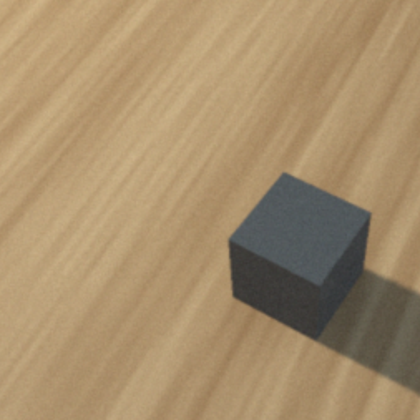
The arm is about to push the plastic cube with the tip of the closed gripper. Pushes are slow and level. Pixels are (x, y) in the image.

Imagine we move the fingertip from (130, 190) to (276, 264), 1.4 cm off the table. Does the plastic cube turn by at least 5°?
Yes.

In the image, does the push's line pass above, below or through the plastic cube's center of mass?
Below it

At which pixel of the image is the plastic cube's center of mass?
(299, 256)
